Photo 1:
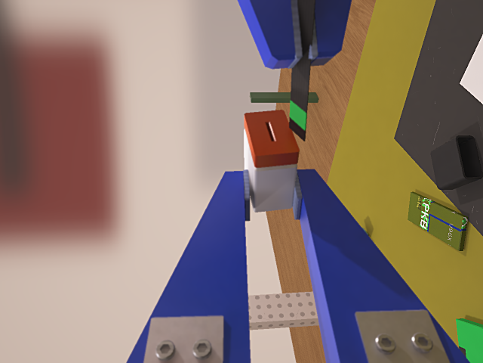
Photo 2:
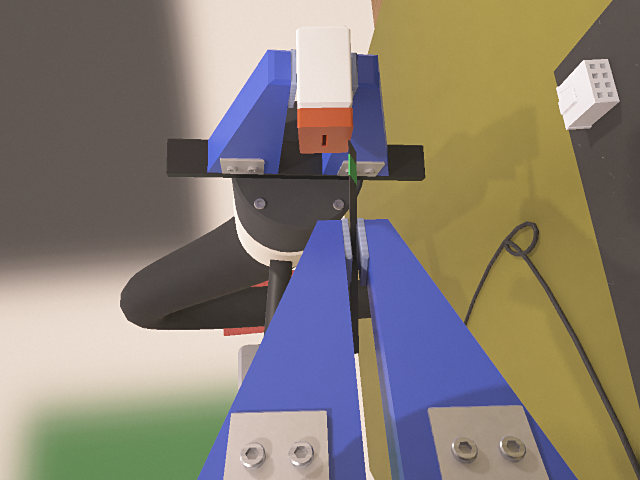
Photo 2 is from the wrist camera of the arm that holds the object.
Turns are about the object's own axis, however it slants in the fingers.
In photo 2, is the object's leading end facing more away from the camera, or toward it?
away
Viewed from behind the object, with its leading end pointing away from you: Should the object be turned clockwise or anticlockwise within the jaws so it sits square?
clockwise
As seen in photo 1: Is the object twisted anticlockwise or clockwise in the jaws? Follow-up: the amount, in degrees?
anticlockwise, 16°
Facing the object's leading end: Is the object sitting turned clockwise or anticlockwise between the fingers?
clockwise
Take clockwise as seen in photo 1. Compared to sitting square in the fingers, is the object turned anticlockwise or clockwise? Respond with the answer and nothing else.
anticlockwise
